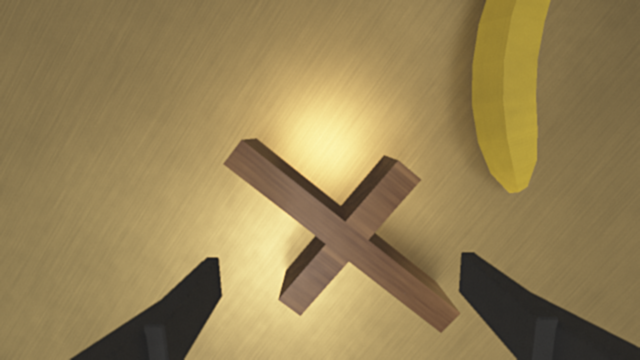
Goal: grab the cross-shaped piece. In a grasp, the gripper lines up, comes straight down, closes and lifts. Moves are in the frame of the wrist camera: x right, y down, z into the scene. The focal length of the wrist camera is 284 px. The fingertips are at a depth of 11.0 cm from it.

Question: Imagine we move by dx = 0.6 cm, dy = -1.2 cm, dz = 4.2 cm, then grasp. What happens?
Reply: It's held firmly, and lifts cleanly.

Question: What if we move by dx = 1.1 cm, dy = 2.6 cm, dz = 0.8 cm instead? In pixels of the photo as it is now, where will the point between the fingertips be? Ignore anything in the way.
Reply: (364, 330)

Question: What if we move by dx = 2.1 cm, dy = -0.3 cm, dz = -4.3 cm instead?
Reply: (439, 323)
